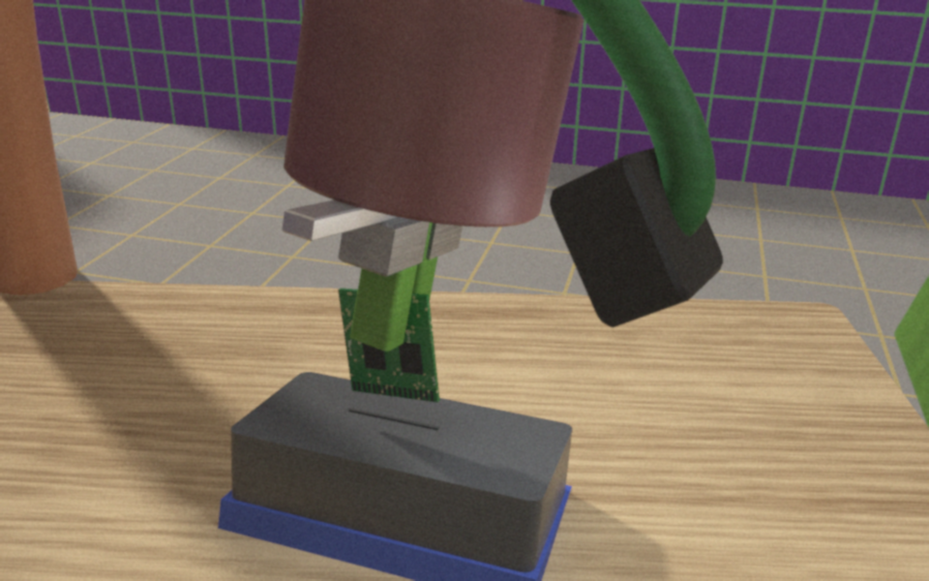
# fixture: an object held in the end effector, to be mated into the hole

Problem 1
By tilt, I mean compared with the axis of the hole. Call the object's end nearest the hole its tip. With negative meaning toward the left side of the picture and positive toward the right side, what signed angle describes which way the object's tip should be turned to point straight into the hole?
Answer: -8.7°

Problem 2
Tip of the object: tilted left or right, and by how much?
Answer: Right by 8.7°

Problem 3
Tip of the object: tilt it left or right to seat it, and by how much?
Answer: Left by 8.7°

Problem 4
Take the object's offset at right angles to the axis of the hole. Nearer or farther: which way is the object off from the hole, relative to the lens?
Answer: Nearer

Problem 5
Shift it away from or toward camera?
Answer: Away

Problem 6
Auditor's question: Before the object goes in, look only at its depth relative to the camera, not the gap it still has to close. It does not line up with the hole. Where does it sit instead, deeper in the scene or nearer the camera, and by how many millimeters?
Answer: Nearer the camera, 8 mm

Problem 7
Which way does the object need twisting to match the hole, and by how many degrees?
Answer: Counterclockwise, 7.8°

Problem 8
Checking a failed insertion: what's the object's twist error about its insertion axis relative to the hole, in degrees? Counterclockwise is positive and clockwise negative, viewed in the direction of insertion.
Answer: -7.8°
